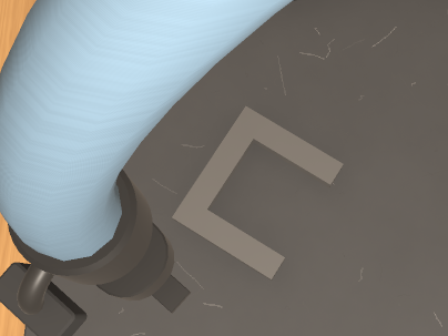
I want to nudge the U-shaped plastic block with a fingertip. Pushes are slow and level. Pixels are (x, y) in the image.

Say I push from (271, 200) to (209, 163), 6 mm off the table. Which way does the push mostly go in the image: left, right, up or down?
left

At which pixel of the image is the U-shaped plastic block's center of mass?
(248, 185)

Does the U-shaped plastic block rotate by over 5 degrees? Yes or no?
No
